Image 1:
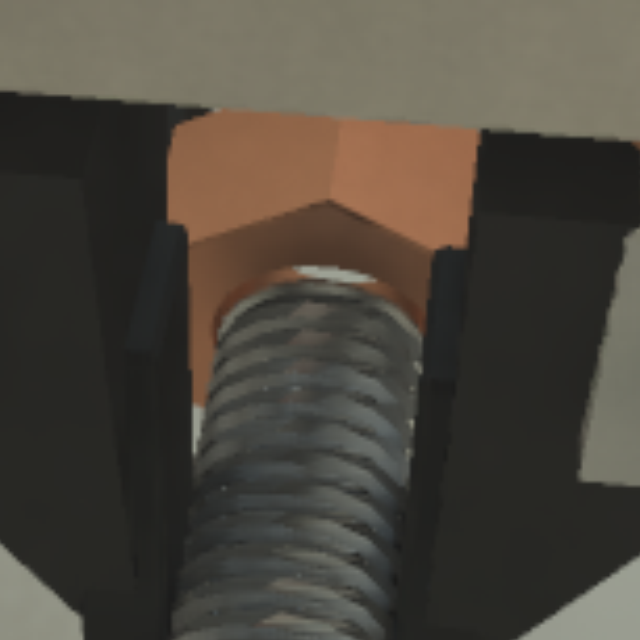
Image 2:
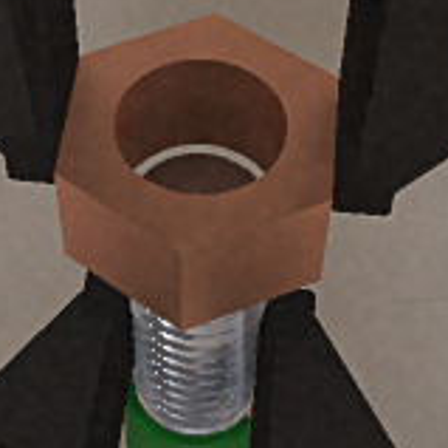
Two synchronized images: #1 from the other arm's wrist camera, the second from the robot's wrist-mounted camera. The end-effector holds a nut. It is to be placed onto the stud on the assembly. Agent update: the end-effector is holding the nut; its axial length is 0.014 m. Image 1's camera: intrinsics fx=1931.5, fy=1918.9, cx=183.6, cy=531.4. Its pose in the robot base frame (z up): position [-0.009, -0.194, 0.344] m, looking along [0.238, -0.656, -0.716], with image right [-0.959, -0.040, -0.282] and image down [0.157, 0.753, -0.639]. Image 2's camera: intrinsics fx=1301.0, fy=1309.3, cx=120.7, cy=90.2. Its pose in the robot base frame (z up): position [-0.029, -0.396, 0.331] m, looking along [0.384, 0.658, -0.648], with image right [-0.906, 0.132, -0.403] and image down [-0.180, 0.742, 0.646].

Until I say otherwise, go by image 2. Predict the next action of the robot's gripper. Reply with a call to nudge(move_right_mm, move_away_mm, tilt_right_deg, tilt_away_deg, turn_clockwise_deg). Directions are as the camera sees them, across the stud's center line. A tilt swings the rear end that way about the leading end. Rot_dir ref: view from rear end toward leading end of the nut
nudge(0.0, 0.0, 0, 0, 0)
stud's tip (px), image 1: [323, 345]
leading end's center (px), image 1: [323, 343]
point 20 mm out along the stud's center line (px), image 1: [351, 152]
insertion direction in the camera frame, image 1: [-0.15, 0.82, -0.55]
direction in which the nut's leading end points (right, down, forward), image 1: [-0.15, 0.82, -0.55]
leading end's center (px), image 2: [198, 208]
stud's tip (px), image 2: [198, 208]
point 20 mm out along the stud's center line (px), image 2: [200, 80]
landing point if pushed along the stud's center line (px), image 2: [198, 208]
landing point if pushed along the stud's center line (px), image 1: [323, 345]
